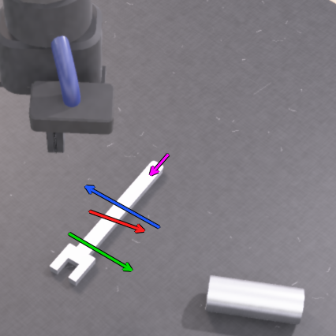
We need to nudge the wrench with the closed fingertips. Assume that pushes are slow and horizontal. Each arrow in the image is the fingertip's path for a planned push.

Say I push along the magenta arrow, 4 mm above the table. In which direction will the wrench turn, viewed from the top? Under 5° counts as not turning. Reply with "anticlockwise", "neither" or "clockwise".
neither
